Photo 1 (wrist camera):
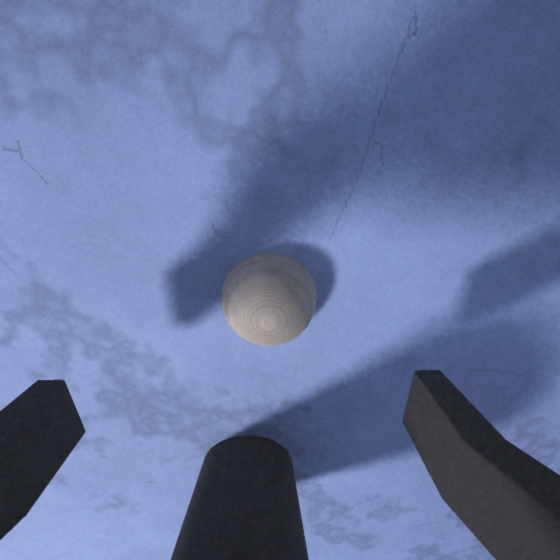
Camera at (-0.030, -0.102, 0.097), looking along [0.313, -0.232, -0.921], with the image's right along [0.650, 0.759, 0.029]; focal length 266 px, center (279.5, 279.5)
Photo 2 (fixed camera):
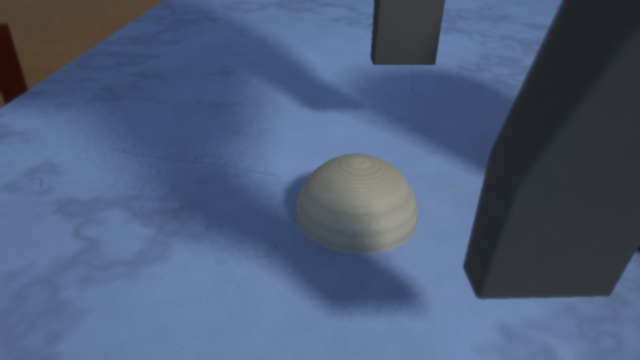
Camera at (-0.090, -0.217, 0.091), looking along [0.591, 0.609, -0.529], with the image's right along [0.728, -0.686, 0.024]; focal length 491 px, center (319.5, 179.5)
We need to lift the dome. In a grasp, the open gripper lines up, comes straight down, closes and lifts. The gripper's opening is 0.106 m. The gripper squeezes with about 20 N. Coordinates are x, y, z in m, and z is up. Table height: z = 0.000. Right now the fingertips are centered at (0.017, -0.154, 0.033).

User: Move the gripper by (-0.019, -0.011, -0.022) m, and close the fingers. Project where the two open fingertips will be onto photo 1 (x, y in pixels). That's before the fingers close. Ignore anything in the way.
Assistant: (54, 347) and (333, 341)

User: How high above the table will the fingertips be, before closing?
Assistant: 0.012 m

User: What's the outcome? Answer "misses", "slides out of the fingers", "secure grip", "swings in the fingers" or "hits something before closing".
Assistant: slides out of the fingers
